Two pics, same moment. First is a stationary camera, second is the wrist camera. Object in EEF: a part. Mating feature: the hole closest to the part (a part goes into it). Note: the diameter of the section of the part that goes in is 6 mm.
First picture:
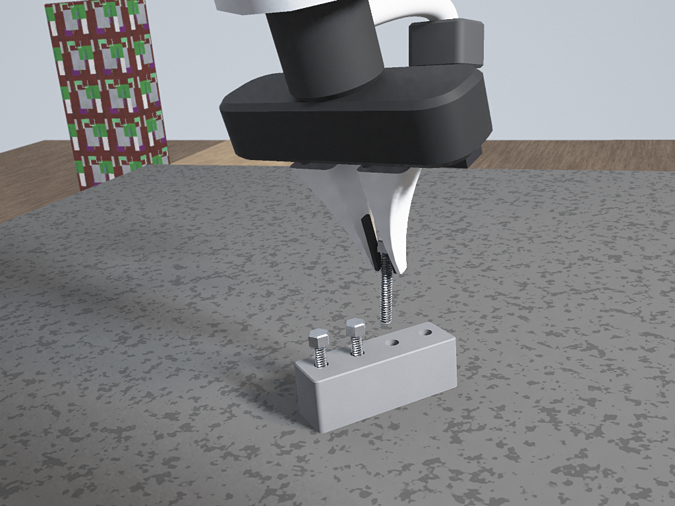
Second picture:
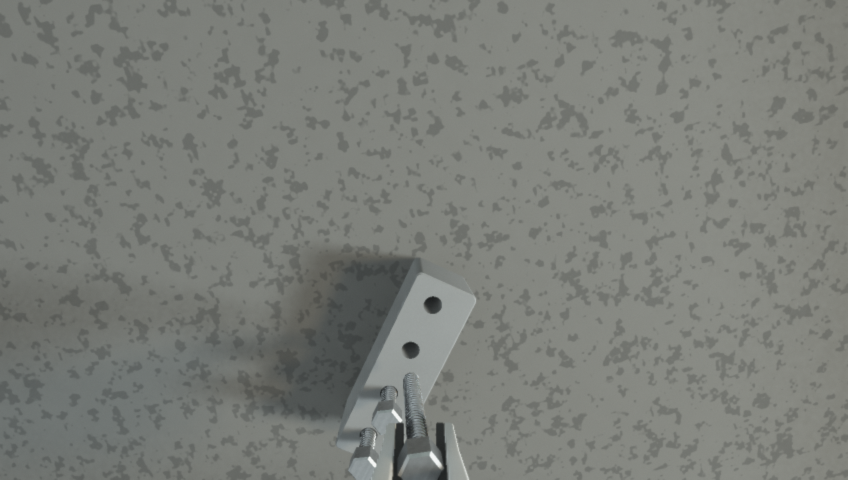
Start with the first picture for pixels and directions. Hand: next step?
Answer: Tilt the part's back end 4° left, pivoting on its tip. Move the part 0.003 m right and 0.004 m to the far side. Then guide it straight in.
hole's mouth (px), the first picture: (392, 342)
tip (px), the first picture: (385, 322)
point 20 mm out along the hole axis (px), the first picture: (389, 306)
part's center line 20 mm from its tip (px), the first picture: (386, 284)
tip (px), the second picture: (411, 379)
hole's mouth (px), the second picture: (410, 350)
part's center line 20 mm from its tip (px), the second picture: (414, 413)
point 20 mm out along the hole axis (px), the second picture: (411, 378)
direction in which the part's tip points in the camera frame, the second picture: [-0.09, -0.09, 0.99]
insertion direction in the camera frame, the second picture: [-0.05, -0.16, 0.99]
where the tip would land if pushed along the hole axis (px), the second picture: (410, 360)
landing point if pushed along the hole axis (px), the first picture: (387, 346)
